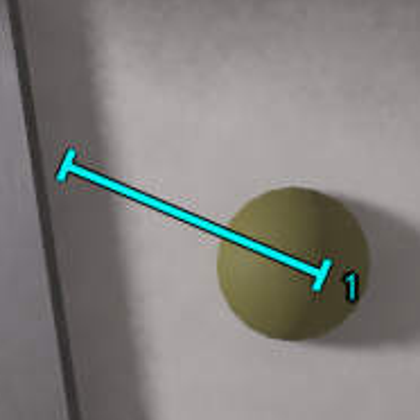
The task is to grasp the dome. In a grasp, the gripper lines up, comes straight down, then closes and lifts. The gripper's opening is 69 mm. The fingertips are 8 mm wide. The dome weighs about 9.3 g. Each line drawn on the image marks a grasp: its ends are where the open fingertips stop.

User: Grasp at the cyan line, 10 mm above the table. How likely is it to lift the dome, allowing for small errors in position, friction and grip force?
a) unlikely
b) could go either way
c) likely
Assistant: a
